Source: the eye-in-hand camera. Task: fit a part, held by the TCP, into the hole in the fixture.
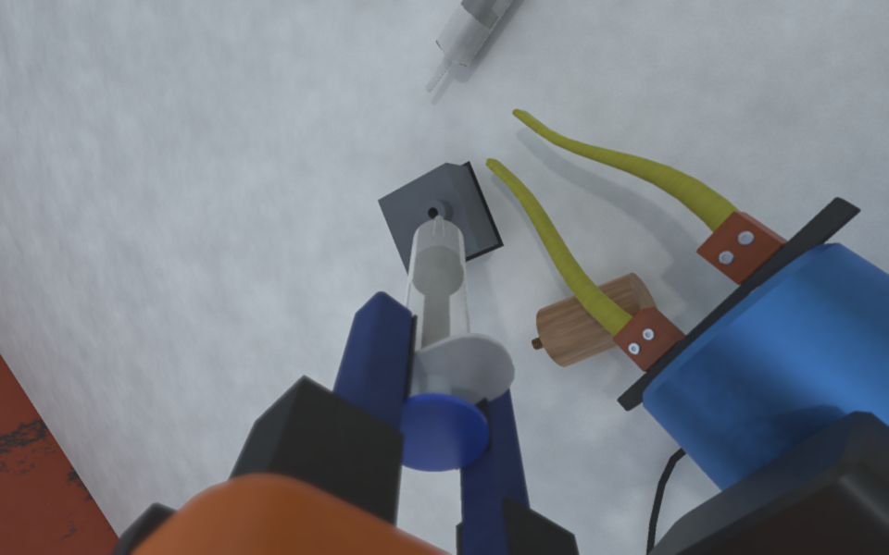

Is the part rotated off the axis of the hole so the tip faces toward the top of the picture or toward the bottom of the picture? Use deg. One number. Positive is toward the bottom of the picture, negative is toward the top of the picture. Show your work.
Tip at (439, 219)
50 mm back along its center line: (437, 279)
If it were straight, that would be at (376, 224)
The difference has a component of 58.5 px toward the bottom of the picture
At about 2.91 px/mm, that's 58.5 / 2.91 = 20.1 mm
Its rear end leans asin(20.1 / 50) = 24° that way, so its tip points toward the top of the picture
Answer: -24

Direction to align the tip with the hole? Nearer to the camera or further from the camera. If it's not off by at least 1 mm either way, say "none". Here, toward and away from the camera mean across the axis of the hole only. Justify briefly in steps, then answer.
Tip at (439, 219), hole at (432, 213)
Gap along the axis ≈ 17.4 mm
Pushed straight in, it lands at (454, 218)
Its miss has a component of 21.3 px nearer to the camera
Scale that way ≈ 1.88 px/mm
Offset = 21.3 / 1.88 = 11.3 mm
Answer: further

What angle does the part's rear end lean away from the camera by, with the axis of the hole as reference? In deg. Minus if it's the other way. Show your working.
Tip at (439, 219)
50 mm back along its center line: (437, 279)
If it were straight, that would be at (376, 224)
The difference has a component of 45.5 px nearer to the camera
At about 2.54 px/mm, that's 45.5 / 2.54 = 17.9 mm
Its rear end leans asin(17.9 / 50) = 21° that way, so its tip points further from the camera
Answer: -21
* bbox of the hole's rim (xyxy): [427, 207, 437, 218]
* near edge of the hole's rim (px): (437, 212)
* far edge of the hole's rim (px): (427, 213)
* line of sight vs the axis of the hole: 26°
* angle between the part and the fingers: 0°
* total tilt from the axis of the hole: 33°
